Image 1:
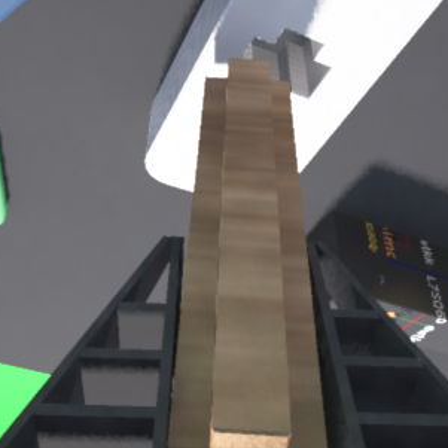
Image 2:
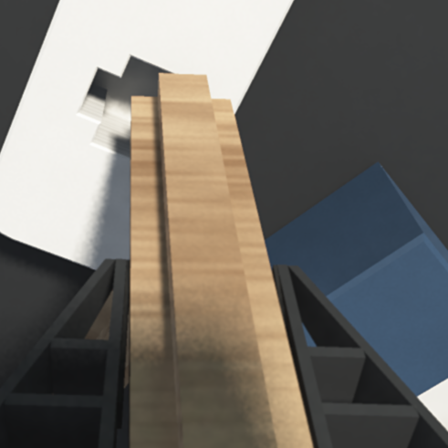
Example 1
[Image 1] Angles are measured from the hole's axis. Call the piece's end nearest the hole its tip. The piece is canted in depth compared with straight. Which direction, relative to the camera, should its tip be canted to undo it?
Toward the camera
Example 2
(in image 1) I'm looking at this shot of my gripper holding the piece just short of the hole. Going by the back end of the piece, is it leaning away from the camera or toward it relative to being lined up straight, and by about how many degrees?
Toward the camera, 8°
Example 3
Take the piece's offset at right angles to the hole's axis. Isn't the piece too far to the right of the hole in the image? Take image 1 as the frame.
No
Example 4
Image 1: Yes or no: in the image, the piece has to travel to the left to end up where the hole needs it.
No
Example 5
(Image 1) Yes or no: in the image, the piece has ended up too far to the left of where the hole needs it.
Yes
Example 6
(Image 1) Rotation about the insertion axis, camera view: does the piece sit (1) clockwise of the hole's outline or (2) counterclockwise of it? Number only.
2
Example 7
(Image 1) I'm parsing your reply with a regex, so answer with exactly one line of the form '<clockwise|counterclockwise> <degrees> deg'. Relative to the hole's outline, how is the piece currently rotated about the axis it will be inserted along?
counterclockwise 21 deg
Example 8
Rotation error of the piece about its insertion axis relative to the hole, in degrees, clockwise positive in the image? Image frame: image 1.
-21
